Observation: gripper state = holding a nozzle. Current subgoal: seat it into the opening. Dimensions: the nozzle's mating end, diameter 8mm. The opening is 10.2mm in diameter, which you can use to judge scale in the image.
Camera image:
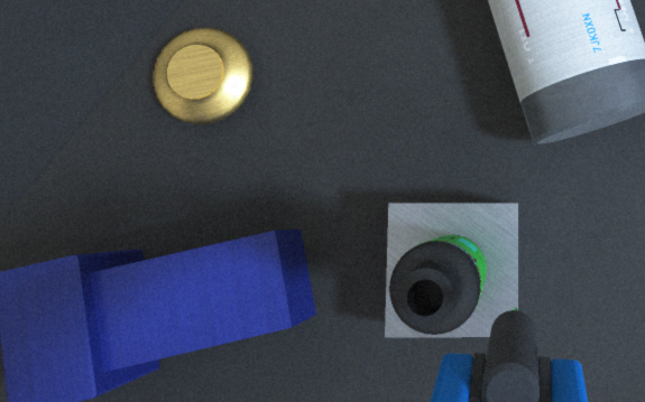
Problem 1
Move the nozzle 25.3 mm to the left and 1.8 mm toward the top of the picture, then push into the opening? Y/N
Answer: No. Swing the nozzle's back end 6° toward the top of the picture, pivoting on its tip. Then make that move, and push it straight in.
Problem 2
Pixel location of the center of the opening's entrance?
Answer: (425, 297)
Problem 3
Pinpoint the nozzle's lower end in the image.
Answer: (514, 310)
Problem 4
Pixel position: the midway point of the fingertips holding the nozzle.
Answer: (511, 368)
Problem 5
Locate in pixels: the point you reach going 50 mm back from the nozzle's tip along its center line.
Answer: (511, 370)
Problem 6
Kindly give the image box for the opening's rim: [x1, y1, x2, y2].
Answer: [407, 279, 443, 316]
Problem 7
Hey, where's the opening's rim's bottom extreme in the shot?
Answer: (424, 316)
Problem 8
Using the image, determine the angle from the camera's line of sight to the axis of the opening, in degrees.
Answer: 8°
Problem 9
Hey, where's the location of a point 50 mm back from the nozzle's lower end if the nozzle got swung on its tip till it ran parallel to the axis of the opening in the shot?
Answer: (518, 341)
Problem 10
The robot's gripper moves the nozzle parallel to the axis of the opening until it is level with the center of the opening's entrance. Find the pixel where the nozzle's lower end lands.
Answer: (514, 304)
